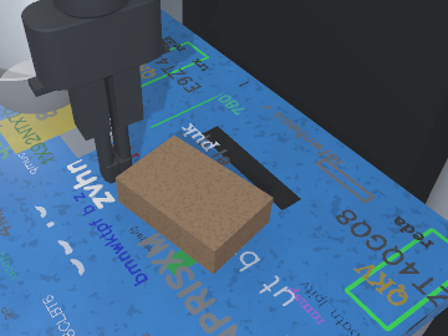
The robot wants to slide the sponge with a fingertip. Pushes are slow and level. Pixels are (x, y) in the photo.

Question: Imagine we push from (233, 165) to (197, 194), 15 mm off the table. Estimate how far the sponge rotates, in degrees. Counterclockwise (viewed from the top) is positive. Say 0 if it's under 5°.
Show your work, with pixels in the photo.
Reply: In the photo, it goes mostly left.
The center of mass is at (192, 199).
The push's line passes through the center of mass.
Pushing left, through the center of mass, slides it with almost no turn.
Answer: 0
